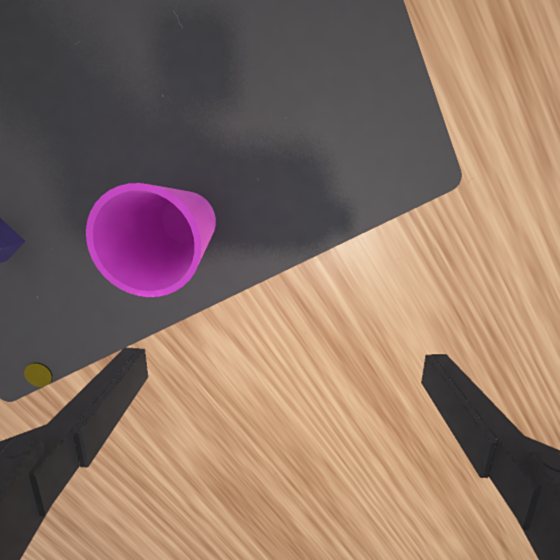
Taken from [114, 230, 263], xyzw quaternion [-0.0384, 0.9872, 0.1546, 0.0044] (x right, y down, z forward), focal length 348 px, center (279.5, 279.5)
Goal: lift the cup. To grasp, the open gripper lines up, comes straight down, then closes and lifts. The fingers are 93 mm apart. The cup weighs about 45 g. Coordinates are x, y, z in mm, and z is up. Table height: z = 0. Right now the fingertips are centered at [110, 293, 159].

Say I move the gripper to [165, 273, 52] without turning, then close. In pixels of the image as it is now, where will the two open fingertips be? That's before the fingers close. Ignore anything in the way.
[122, 234] and [274, 236]

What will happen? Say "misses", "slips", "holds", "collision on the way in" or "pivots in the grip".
collision on the way in
